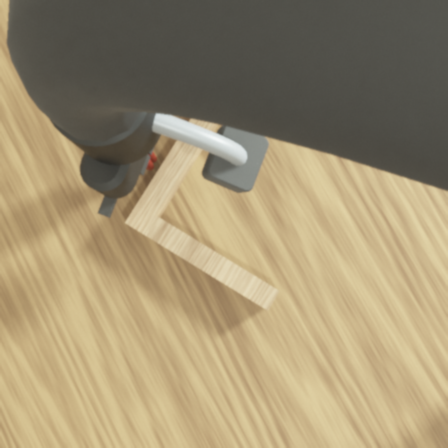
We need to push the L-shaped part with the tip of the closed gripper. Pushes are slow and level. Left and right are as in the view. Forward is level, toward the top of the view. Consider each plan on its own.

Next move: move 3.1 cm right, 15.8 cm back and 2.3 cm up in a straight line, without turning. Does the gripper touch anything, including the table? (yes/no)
yes

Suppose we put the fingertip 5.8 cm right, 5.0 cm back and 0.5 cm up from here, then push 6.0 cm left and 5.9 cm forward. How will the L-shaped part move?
It slides along with almost no turn.

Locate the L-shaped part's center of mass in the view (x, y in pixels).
[194, 205]
